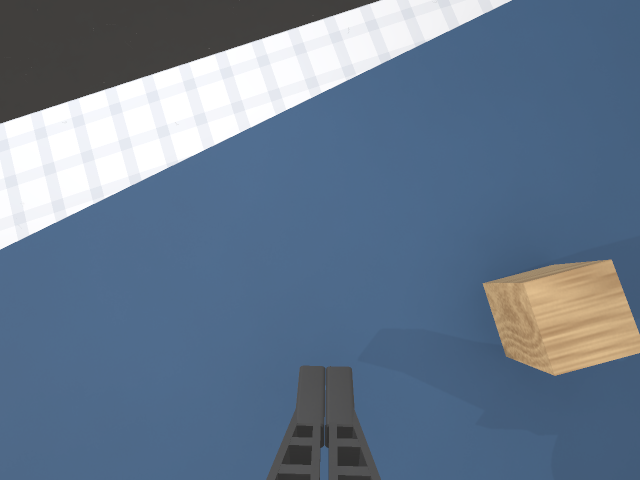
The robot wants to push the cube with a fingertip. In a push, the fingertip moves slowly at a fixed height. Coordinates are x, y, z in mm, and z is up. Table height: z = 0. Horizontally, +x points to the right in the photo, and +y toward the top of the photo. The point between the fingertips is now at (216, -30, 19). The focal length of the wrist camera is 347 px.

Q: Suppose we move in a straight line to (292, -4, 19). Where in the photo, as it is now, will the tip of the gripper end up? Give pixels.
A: (540, 301)

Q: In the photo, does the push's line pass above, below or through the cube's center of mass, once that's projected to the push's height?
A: Above it

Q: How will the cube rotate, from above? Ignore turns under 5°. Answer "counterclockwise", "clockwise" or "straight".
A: clockwise
